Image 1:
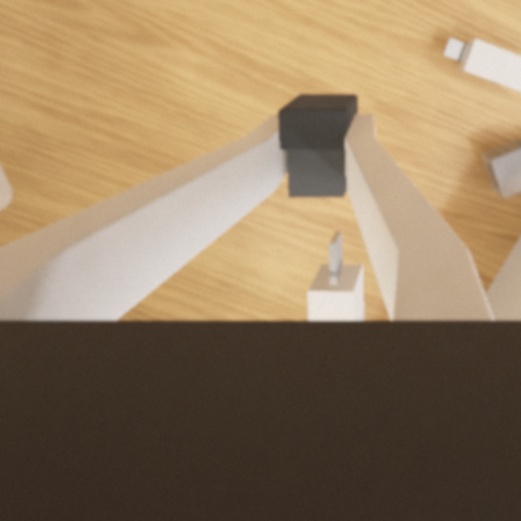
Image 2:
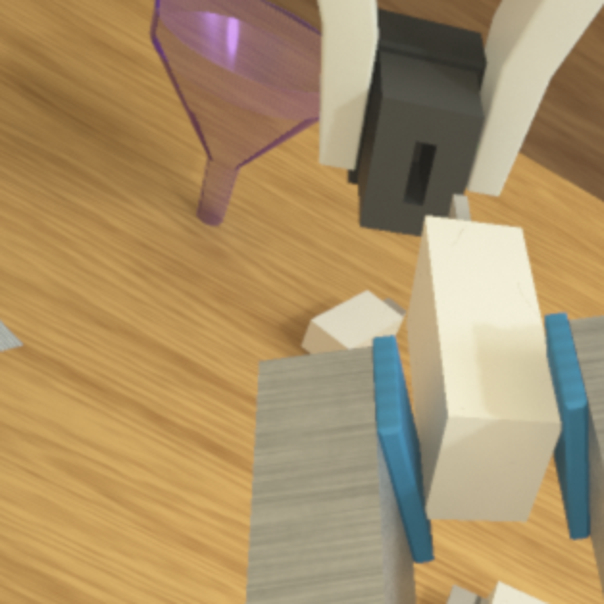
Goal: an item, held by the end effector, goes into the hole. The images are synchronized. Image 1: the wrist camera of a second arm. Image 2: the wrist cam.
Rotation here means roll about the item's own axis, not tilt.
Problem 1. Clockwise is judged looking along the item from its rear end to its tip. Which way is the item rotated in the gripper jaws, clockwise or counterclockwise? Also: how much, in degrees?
Clockwise, 17°
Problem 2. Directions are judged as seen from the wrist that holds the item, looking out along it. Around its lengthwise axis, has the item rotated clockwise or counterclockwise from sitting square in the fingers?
Clockwise
